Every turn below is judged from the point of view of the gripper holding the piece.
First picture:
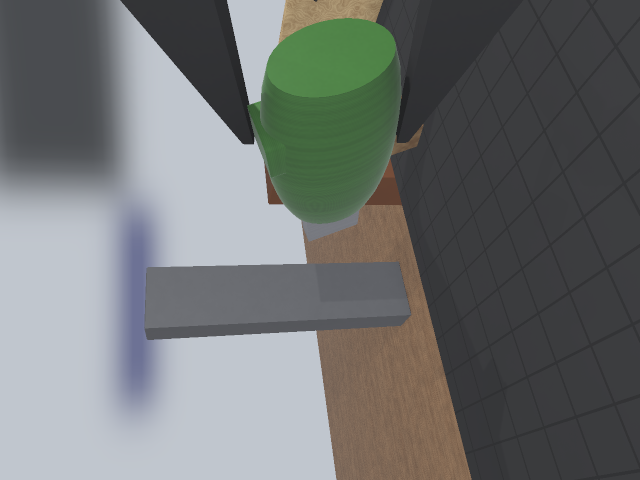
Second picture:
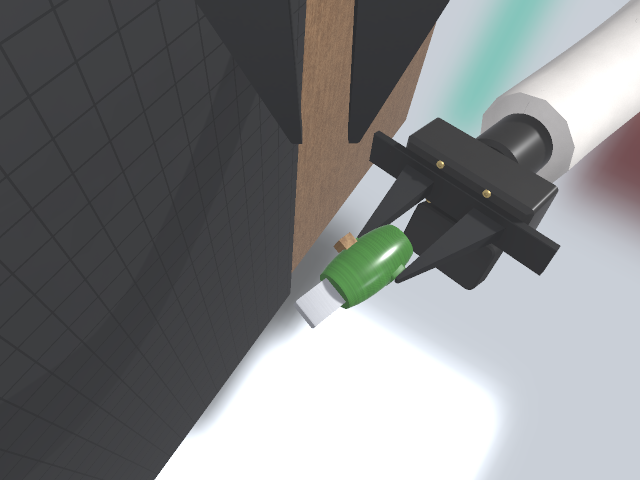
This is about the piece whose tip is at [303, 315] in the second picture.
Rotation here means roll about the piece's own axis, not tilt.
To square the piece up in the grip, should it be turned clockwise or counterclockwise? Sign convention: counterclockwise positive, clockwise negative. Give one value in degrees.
-20.9

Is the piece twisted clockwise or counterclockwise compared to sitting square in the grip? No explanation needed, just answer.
Counterclockwise
